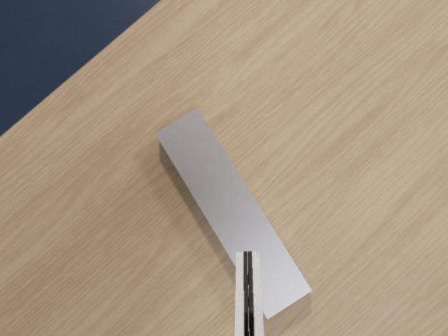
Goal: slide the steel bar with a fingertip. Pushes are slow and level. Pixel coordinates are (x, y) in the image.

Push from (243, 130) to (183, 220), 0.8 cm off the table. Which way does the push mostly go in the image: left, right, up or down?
down

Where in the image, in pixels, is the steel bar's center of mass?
(231, 209)

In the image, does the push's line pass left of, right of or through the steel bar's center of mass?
Left of it

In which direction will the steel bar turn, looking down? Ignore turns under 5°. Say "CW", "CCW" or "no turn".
CCW
